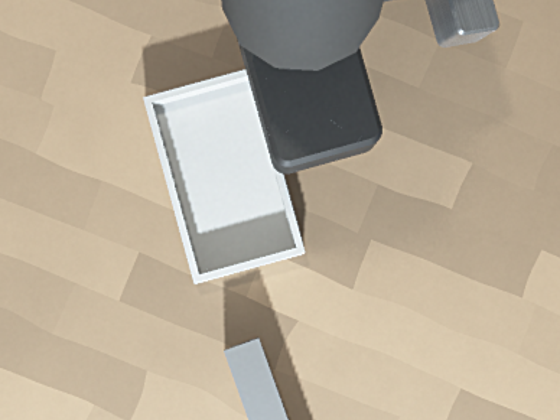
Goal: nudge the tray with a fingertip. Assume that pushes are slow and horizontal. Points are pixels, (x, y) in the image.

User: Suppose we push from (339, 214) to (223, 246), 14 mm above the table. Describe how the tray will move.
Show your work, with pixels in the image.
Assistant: In the image, it goes mostly left.
The center of mass is at (224, 177).
The push's line passes below the center of mass.
Pushing left, below the center of mass, turns it clockwise.
Answer: It slides, and turns clockwise by about 35° (seen from above).
